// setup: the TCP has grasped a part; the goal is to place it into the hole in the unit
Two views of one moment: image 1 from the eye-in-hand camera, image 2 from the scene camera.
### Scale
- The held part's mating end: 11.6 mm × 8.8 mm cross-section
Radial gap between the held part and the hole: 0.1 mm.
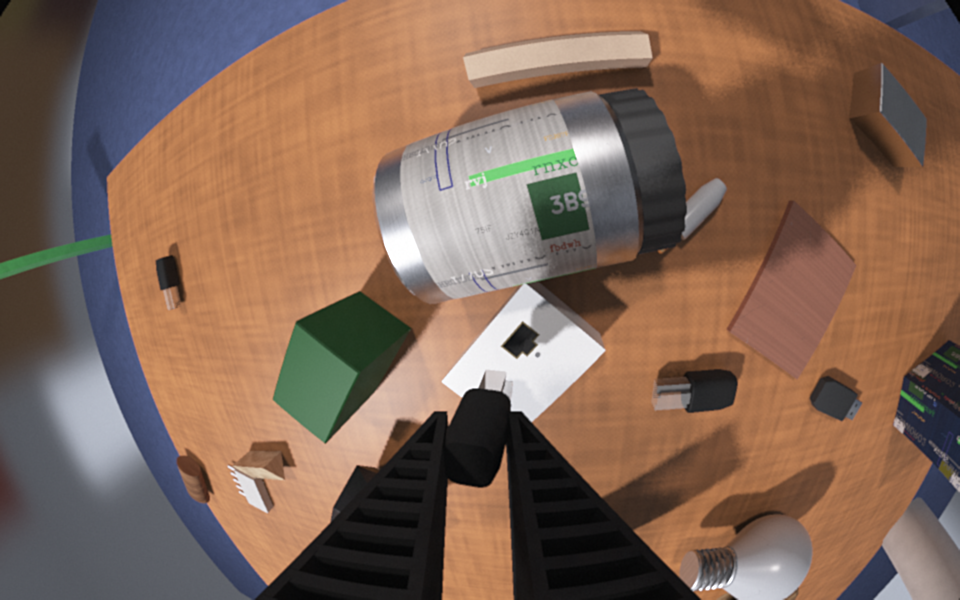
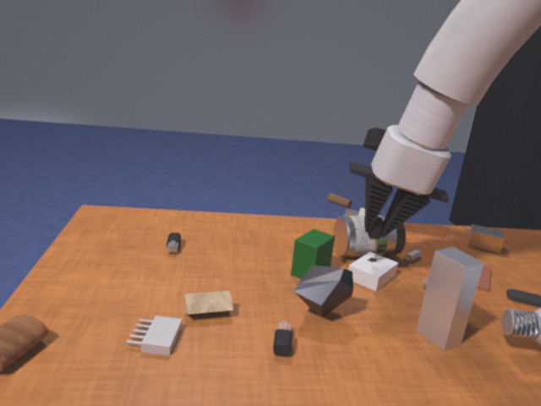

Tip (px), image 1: (495,385)
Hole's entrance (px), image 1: (519,340)
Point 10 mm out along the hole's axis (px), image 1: (516,351)
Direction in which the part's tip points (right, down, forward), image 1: [0.21, -0.32, 0.92]
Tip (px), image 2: (371,247)
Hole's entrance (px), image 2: (372,259)
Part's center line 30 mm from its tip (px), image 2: (376,224)
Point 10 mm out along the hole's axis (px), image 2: (373,252)
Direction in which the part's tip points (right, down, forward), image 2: [-0.09, 0.91, 0.39]
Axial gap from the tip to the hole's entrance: 20.0 mm
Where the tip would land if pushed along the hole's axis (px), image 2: (368,262)
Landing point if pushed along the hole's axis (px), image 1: (504,360)
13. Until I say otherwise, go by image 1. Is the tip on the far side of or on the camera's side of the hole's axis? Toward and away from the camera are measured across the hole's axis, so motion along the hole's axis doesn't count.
Far side
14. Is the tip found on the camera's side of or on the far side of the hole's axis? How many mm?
Far side, 9.3 mm
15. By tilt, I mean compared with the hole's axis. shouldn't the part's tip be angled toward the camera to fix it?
no
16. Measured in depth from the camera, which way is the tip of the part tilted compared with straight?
Toward the camera
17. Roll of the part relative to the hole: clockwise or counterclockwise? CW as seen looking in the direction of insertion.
Counterclockwise
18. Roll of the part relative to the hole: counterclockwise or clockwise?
Counterclockwise
